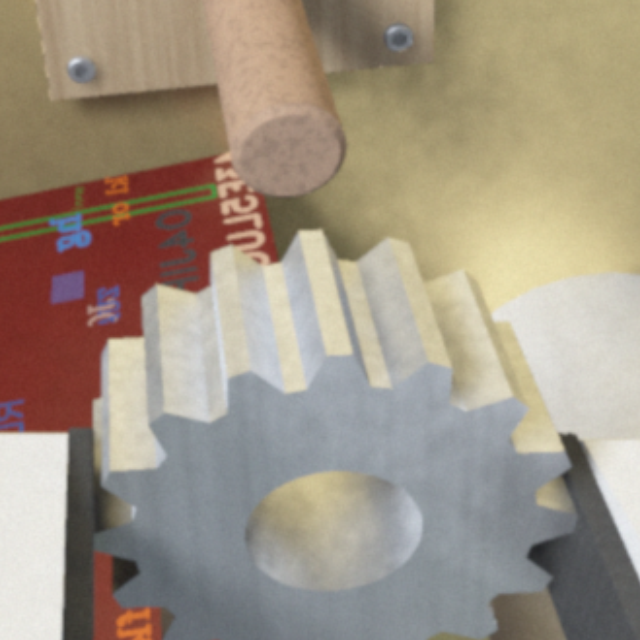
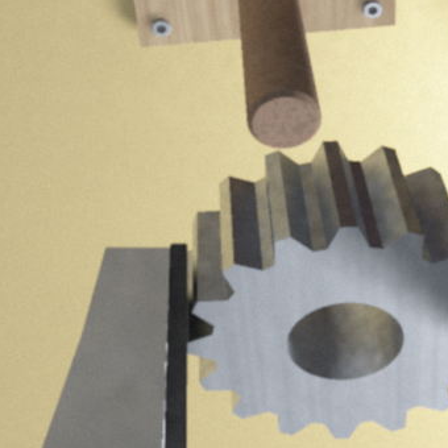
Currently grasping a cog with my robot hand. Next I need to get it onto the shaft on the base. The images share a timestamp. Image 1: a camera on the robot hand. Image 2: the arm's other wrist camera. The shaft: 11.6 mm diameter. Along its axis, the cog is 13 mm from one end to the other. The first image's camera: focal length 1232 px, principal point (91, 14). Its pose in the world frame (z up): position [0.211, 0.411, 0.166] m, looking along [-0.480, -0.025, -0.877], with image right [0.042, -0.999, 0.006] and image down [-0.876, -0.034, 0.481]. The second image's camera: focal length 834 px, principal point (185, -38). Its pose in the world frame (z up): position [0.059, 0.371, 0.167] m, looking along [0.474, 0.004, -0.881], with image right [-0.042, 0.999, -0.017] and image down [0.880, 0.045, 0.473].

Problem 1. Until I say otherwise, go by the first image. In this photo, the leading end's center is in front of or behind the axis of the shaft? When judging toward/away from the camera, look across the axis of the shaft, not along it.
behind
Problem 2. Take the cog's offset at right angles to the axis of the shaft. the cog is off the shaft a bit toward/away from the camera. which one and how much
away, 3 mm
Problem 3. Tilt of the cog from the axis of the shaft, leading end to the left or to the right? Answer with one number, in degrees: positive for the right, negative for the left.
0.6
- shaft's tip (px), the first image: (290, 156)
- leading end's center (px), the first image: (306, 398)
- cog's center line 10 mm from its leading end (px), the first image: (326, 500)
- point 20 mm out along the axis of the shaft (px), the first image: (324, 292)
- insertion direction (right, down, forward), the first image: [-0.01, -0.48, 0.88]
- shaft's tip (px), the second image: (284, 123)
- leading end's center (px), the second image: (328, 250)
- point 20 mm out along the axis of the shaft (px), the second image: (297, 220)
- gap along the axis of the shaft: 29 mm
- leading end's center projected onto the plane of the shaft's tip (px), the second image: (303, 104)
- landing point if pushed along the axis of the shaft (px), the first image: (261, 186)
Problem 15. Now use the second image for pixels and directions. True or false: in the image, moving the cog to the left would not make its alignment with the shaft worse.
True
